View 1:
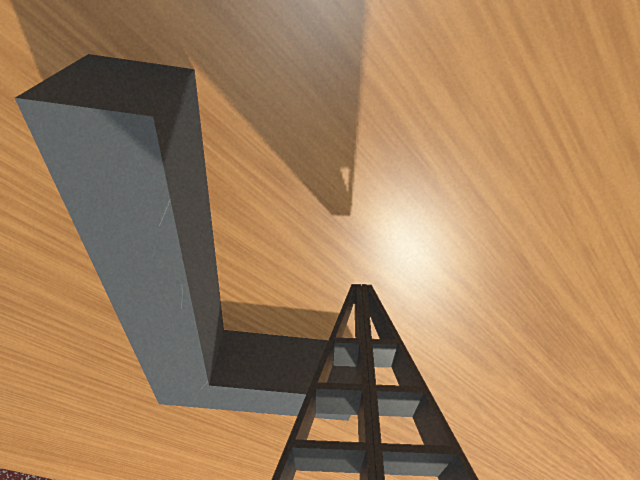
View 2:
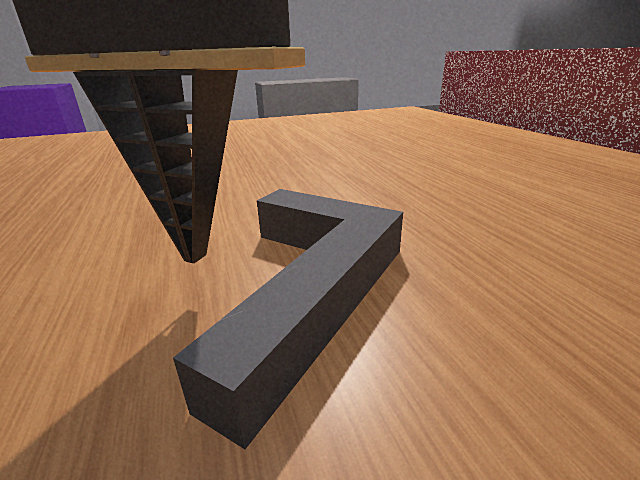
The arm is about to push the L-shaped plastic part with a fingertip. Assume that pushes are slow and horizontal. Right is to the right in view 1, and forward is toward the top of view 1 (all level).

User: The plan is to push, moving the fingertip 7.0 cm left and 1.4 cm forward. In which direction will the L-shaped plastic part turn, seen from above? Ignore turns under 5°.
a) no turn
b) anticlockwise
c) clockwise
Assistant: b

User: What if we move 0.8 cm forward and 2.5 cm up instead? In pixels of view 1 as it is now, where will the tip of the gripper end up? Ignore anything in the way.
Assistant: [367, 354]
